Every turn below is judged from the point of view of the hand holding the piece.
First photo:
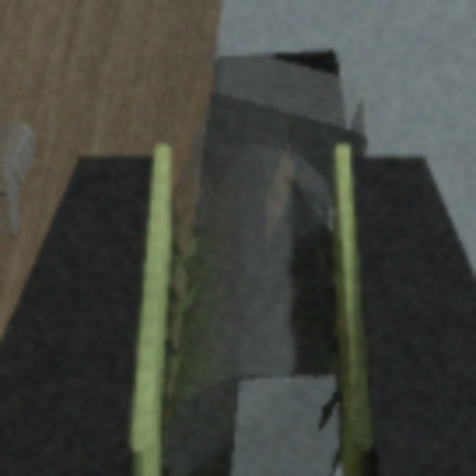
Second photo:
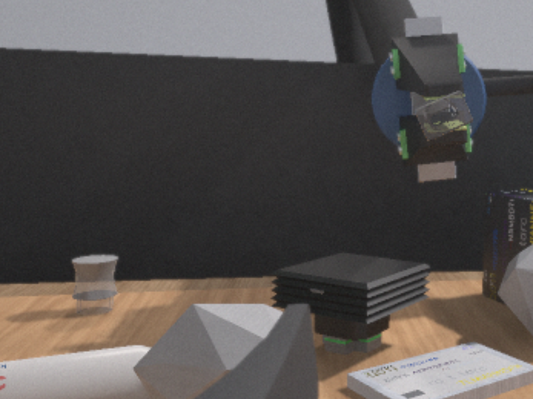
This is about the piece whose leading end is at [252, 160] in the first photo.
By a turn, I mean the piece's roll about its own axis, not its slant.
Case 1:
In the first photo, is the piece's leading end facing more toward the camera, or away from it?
Away
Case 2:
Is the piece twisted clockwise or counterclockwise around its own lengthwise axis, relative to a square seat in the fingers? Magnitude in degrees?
Clockwise, 18°
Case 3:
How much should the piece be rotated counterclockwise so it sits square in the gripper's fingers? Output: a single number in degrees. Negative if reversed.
+18
